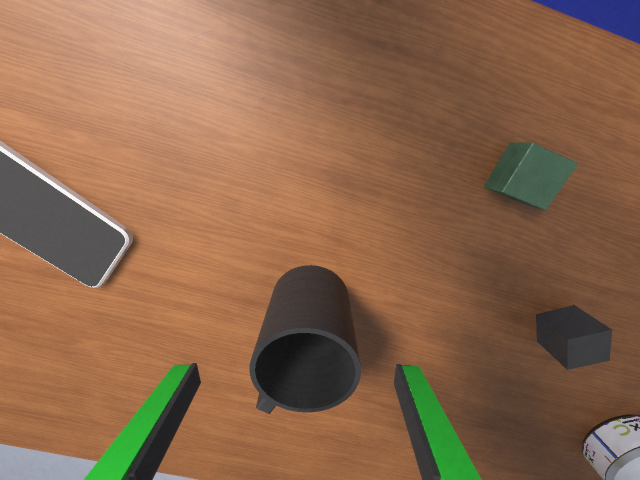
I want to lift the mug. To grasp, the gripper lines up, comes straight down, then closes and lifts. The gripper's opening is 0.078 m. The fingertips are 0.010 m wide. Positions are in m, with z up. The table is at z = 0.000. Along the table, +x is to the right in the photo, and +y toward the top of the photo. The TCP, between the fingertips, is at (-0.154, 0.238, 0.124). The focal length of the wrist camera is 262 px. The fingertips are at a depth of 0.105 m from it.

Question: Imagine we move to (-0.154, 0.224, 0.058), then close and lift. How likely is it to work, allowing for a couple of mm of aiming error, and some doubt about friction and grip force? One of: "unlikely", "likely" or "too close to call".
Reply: unlikely

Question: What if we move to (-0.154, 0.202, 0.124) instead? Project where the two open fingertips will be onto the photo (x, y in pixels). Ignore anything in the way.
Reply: (212, 432) and (386, 433)

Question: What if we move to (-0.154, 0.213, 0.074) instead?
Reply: (242, 335) and (369, 336)

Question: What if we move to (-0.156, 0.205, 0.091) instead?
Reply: (232, 367) and (370, 368)

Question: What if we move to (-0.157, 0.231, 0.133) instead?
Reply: (185, 407) and (391, 408)

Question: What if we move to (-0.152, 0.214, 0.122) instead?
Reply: (215, 411) and (393, 412)

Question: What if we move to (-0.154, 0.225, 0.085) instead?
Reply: (234, 331) and (373, 332)

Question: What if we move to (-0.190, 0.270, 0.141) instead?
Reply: (37, 339) and (299, 340)
